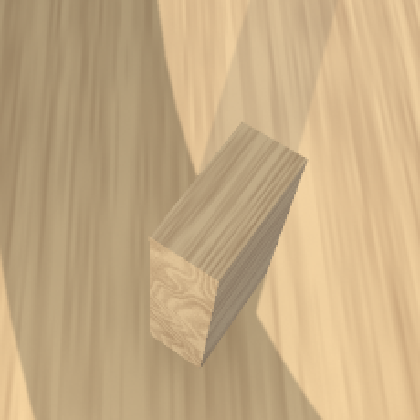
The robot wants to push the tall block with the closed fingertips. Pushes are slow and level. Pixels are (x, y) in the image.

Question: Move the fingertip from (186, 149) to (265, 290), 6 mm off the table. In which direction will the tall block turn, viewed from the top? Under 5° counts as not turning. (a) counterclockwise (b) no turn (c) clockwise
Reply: c
